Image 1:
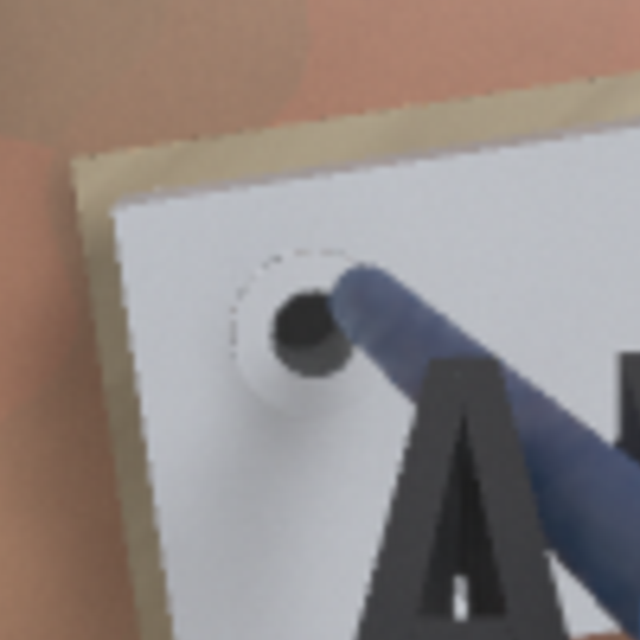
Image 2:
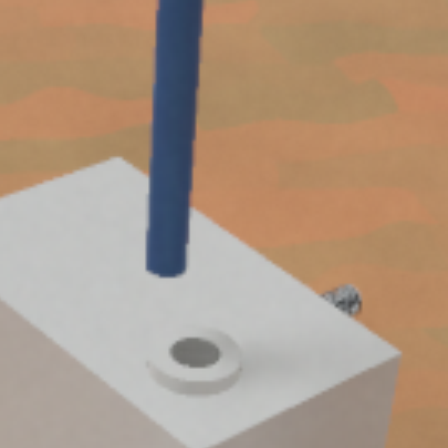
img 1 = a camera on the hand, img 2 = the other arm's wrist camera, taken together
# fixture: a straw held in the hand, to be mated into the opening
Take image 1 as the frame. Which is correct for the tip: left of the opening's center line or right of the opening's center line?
Right
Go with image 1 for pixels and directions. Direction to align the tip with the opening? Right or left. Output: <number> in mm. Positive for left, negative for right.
3.2
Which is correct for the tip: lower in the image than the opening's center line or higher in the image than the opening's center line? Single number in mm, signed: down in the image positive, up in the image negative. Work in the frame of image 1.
-3.1
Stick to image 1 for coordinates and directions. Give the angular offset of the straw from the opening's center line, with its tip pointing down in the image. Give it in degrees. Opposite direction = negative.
-2
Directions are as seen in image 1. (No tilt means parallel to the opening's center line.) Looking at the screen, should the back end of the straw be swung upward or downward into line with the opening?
upward
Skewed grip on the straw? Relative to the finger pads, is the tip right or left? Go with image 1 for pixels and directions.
Left
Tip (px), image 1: [365, 301]
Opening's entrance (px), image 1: [314, 334]
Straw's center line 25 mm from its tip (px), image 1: [404, 336]
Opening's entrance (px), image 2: [195, 352]
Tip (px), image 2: [166, 267]
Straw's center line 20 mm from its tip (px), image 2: [174, 115]
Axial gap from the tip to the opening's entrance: 11.9 mm
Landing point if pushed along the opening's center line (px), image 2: [161, 345]
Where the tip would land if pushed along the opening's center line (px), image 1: [357, 291]
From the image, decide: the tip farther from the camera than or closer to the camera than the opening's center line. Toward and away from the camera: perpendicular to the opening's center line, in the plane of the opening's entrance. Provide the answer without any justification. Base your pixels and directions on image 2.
Farther
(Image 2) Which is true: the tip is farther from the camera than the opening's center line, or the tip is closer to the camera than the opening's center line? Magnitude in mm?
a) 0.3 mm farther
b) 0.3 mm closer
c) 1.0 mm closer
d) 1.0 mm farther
d
